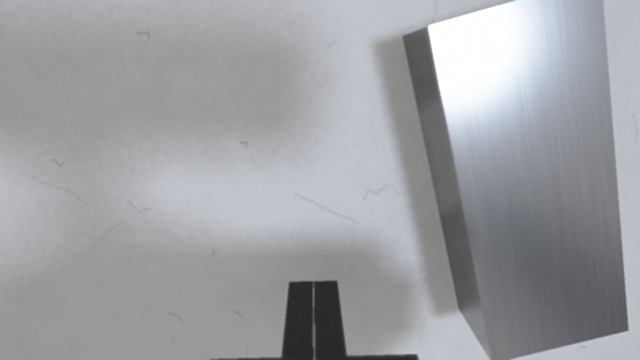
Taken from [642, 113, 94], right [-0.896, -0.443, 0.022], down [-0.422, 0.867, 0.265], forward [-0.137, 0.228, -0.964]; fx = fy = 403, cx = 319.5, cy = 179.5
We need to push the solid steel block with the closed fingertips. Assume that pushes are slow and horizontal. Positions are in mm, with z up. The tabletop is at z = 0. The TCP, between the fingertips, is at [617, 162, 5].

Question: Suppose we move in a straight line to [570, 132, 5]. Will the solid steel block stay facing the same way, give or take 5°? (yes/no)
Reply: no

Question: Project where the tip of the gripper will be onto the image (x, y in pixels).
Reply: [538, 275]
